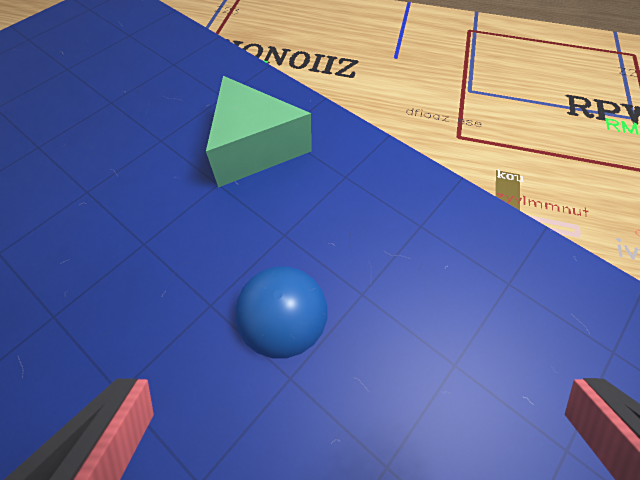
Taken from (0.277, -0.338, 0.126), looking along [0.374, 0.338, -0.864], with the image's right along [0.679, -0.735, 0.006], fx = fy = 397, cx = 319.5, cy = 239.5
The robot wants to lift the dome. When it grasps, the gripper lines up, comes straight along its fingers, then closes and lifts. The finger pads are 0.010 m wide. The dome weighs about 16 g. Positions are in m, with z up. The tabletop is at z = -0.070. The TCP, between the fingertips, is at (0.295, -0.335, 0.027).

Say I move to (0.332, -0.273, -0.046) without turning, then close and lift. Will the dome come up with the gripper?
No.

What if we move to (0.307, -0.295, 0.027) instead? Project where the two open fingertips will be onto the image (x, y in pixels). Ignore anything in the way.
(102, 257) and (451, 258)

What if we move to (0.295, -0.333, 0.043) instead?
(116, 375) and (601, 375)

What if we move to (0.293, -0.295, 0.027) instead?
(57, 293) and (424, 294)

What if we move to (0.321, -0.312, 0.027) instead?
(181, 262) and (531, 263)

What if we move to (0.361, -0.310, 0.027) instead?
(281, 176) and (587, 176)

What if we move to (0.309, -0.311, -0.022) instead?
(192, 342) and (452, 342)
